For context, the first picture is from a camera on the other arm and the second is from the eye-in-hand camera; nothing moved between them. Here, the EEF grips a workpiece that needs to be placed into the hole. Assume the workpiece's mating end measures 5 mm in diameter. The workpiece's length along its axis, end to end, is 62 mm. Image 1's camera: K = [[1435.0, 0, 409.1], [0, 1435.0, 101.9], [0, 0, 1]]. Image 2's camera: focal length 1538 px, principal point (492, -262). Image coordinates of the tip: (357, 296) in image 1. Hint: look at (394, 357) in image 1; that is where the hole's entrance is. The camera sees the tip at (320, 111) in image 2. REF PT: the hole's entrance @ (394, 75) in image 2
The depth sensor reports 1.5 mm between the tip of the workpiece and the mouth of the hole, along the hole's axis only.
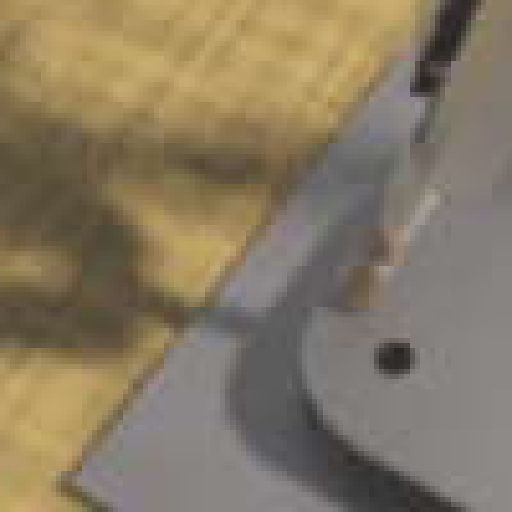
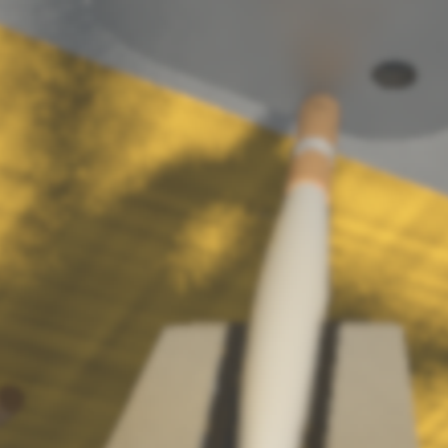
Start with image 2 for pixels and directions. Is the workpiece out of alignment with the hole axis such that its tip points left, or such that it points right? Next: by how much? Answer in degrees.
2 deg right
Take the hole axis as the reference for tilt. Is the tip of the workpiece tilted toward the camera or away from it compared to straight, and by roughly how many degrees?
Away from the camera, 19°
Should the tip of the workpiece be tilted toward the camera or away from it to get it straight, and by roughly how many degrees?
Toward the camera, 19°
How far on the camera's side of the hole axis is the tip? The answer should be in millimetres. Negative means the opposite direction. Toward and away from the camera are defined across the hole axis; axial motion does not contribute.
-5.4
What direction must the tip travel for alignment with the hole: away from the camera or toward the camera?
toward
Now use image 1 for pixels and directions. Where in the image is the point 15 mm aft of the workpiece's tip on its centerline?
(388, 238)
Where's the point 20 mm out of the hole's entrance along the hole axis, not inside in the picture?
(390, 281)
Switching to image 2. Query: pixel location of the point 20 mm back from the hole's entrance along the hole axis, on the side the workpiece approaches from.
(390, 216)
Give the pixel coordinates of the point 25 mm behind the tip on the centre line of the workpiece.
(300, 240)
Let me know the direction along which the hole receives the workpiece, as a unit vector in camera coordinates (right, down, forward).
[-0.03, -0.61, 0.79]
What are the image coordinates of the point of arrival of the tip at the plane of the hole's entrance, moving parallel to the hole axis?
(321, 102)
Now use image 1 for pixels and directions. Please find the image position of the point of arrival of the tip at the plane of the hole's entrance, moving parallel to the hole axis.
(357, 301)
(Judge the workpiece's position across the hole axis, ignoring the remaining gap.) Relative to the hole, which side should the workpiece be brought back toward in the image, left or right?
Right
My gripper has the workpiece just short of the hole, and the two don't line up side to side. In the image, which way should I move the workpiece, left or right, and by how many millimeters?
Right, 4.5 mm
